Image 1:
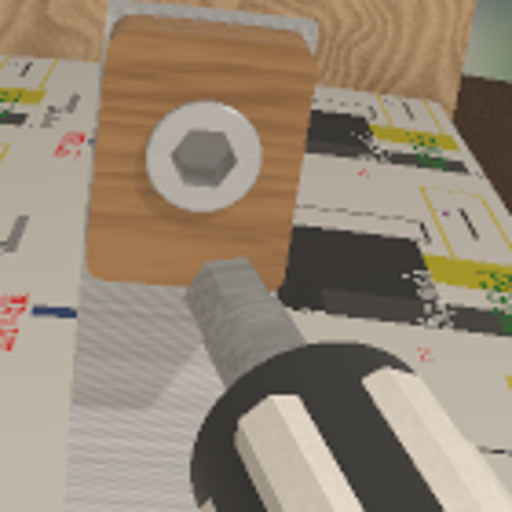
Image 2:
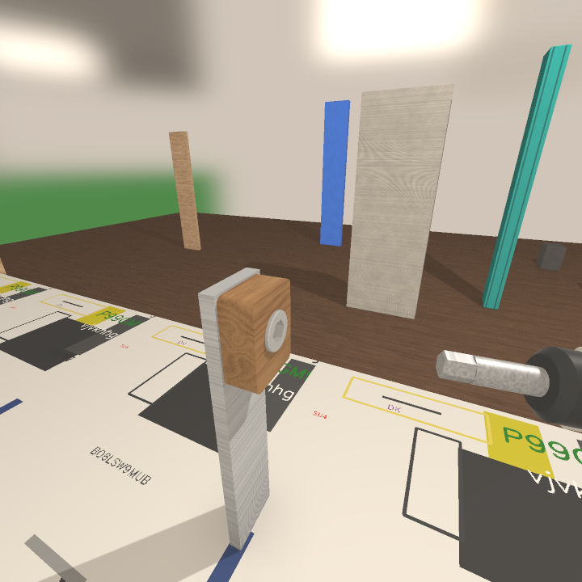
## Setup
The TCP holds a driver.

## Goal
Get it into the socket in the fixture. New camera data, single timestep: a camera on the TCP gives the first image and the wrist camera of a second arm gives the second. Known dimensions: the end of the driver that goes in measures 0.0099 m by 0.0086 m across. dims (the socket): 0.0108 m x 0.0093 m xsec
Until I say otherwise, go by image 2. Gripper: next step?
Swing the driver's tail end 2 degrees toward the bottom of the picture and 14 degrees nearer to the camera, pivoting on its tip. Turn it 7 degrees clockwise, as seen from its tail end. Shift the driver 1.5 mm toward the bottom of the picture. Then guide it straight in.
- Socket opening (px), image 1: [203, 158]
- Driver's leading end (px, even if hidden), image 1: [223, 290]
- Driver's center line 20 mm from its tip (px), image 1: [271, 375]
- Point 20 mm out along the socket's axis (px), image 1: [206, 194]
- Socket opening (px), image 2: [278, 331]
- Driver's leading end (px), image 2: [440, 363]
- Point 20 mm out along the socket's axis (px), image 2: [323, 341]
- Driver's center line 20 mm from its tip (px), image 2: [501, 374]
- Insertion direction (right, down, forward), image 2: [-0.91, -0.15, 0.38]
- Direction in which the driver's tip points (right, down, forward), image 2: [-0.98, -0.16, 0.14]
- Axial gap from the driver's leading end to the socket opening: 62.7 mm
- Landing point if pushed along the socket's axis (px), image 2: [279, 327]
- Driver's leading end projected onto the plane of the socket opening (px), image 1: [210, 151]
